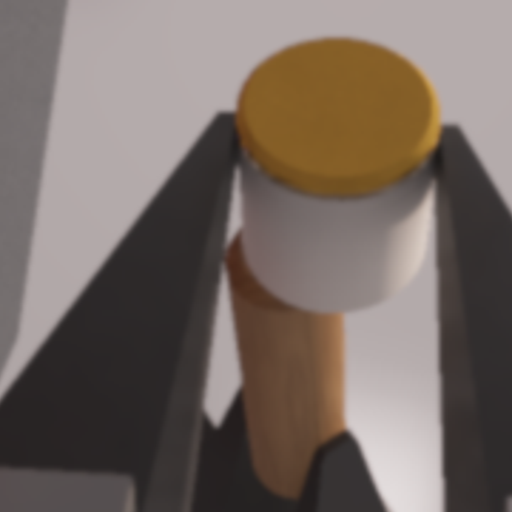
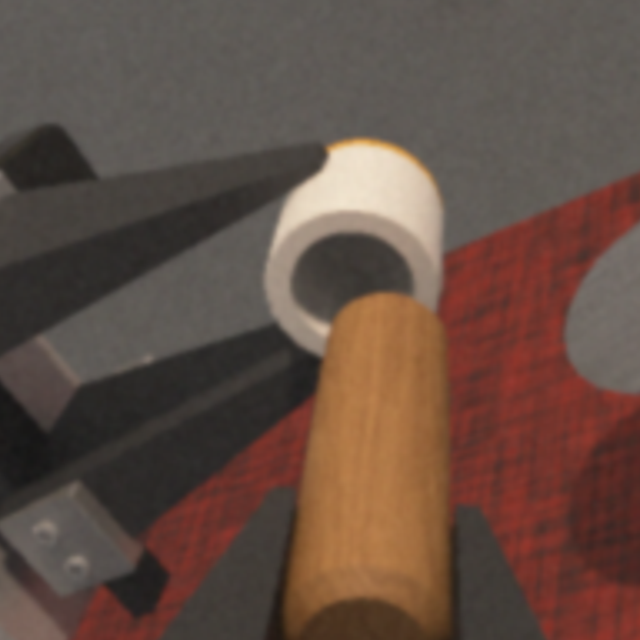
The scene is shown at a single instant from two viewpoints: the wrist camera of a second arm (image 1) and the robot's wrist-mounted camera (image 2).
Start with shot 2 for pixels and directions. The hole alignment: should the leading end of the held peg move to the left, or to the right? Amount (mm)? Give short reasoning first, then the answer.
Tip at (387, 342), hole at (352, 288)
Gap along the axis ≈ 5.9 mm
Pushed straight in, it lands at (389, 320)
Its miss has a component of 41.0 px to the right
Scale that way ≈ 7.53 px/mm
Offset = 41.0 / 7.53 = 5.4 mm
=> Left, 5.4 mm

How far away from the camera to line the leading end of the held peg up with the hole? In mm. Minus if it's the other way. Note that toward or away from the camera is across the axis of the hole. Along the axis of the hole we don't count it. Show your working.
Shot 2: tip at (387, 342), hole at (352, 288)
Shot 1: tip at (283, 249), hole at (334, 235)
Let g be the gap along the axis, d the offset away from shot 2's camera, and s the offset to the right in shot 2
s ≈ 5.4 mm
In shot 2 it looks 6.2 mm out along the axis: 0.46 g + 0.89 d - 0.03 s = 6.2
In shot 1 it looks -6.6 mm across the axis (right is positive): -0.79 d - 0.61 s = -6.6
Solving: g = 5.7 mm, d = 4.2 mm
=> -4.2

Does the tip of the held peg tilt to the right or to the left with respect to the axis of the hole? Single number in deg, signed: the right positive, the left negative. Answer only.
0

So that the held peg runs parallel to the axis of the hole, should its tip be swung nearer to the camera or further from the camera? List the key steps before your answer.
If it were straight, the held peg would be seen about 30° from end-on
It's seen about 27° from end-on
Its tail end leans 30 - 27 = 3° nearer to the camera, so its tip points further from the camera
=> Nearer

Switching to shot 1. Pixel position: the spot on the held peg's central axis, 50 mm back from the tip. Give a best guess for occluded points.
(297, 426)

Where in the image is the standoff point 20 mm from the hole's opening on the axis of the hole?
(331, 322)

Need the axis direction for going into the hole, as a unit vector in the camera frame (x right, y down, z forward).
[0.03, -0.75, -0.66]

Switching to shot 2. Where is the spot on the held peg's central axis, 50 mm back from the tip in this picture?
(369, 576)

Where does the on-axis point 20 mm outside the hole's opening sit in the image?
(340, 364)

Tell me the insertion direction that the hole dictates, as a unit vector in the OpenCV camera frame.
[0.04, -0.47, 0.88]

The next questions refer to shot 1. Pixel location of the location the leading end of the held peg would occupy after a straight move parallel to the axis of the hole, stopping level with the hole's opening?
(283, 221)

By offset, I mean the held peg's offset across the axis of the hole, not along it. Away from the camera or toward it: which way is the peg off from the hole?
away

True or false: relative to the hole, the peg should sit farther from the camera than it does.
False
